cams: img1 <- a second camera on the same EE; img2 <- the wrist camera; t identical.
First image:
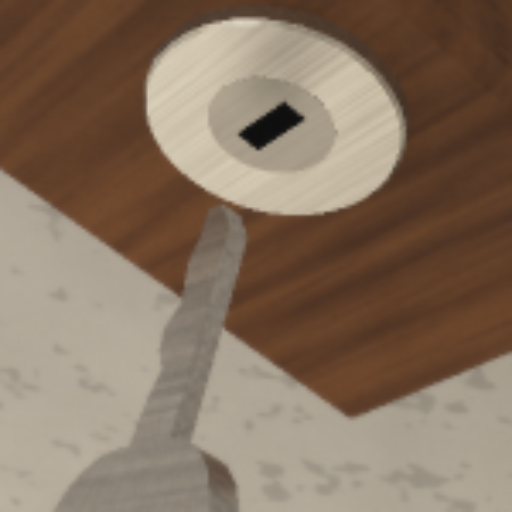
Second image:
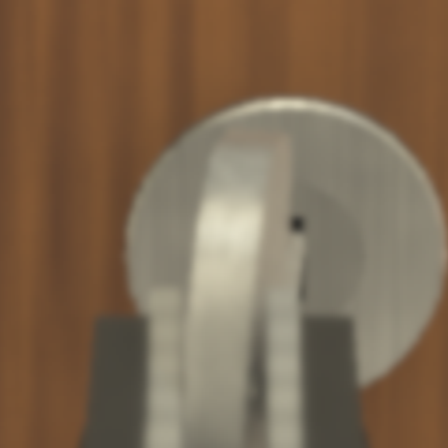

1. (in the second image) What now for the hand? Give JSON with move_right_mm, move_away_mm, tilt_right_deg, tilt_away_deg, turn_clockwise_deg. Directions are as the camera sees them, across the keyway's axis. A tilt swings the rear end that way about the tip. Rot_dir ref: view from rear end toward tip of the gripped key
{"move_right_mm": -0.3, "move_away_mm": 3.9, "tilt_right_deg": 6, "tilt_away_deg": 10, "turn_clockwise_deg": -3}
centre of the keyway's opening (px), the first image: (271, 126)
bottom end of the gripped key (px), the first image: (224, 212)
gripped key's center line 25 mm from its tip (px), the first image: (155, 454)
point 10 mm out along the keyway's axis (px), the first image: (247, 204)
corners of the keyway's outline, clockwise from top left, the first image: (236, 133), (284, 100), (306, 118), (258, 150)
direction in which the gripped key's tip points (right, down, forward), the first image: [0.27, -0.90, 0.34]
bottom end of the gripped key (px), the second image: (288, 245)
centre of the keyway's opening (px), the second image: (286, 258)
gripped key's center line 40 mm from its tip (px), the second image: (232, 356)
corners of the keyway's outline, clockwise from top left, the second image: (268, 215), (305, 215), (304, 299), (268, 299)
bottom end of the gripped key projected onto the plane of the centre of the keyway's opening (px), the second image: (285, 210)
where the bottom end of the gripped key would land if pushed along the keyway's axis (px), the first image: (245, 144)
